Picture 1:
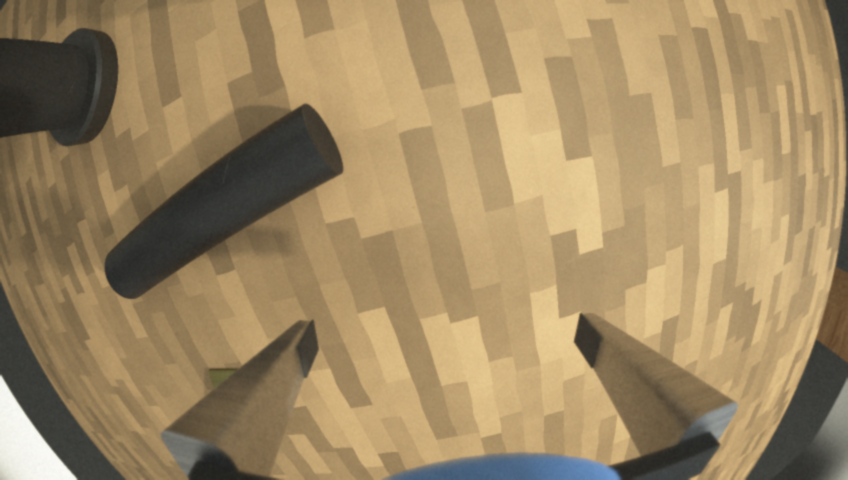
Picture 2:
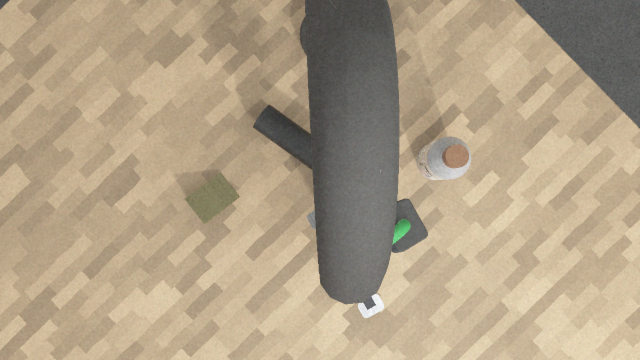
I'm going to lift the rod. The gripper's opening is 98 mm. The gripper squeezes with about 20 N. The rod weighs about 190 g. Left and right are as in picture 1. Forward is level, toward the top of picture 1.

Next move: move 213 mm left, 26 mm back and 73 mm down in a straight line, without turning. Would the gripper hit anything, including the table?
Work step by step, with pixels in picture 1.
Path of the gripper's tip: (450, 335) to (147, 291)
Height above the table: 80 mm to 7 mm
After 149 mm, a finger hits the rod at (135, 289).
Answer: Yes.
